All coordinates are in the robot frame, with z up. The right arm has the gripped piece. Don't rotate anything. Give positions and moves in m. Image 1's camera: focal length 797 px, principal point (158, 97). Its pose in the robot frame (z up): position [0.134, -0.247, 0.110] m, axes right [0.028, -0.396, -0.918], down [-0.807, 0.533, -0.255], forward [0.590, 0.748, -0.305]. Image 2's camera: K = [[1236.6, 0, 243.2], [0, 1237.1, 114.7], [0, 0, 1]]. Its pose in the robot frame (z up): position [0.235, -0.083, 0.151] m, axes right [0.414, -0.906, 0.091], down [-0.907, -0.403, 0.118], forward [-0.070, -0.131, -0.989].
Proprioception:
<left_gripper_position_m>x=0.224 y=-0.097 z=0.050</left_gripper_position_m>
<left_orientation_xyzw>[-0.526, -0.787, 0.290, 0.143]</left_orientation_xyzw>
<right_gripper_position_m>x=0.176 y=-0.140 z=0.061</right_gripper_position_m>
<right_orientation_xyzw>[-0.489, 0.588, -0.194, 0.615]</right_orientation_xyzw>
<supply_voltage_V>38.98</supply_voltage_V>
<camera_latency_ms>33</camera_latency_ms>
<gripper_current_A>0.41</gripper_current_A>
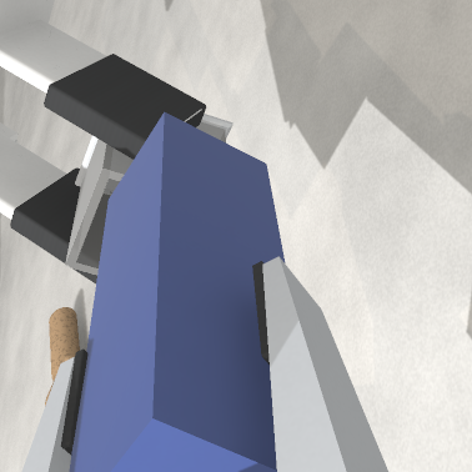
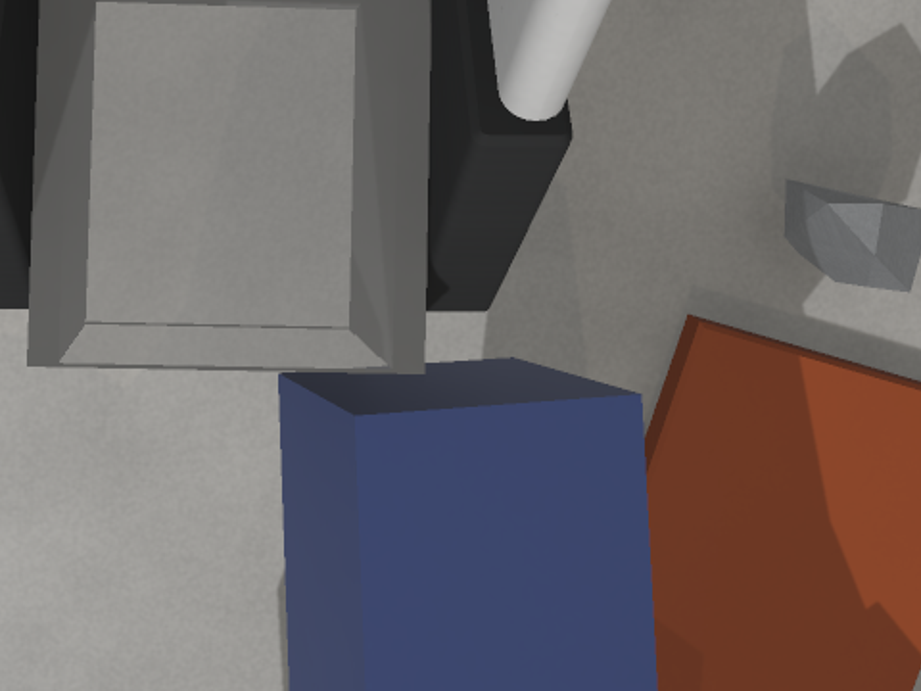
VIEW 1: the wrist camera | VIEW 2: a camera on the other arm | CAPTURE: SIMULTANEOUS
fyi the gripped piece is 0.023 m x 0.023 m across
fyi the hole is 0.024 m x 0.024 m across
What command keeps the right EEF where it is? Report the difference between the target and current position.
x=0.000 y=0.000 z=0.000

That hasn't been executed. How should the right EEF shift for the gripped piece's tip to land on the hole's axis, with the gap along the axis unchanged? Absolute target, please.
x=0.169 y=-0.122 z=0.062
